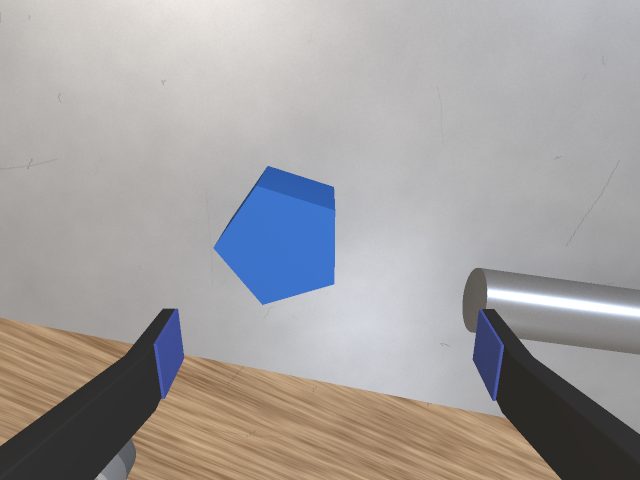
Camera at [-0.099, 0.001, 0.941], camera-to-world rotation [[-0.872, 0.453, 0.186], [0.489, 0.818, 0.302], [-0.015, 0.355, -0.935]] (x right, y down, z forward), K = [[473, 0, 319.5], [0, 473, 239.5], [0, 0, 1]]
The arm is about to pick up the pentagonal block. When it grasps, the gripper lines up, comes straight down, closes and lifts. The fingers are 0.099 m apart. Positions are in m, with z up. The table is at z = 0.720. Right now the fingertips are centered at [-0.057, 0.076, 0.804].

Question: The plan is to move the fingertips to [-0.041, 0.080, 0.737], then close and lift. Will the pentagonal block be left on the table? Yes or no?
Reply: Yes
